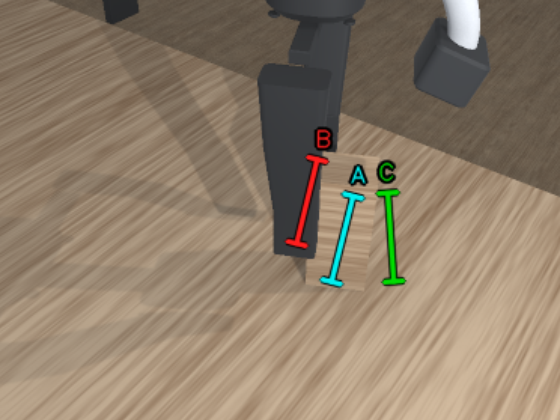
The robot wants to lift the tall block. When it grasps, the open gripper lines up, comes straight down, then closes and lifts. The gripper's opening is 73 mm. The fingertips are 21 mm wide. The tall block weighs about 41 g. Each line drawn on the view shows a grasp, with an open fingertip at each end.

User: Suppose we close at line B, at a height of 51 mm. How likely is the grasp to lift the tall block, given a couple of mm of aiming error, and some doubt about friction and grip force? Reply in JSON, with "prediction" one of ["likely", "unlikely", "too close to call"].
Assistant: {"prediction": "likely"}
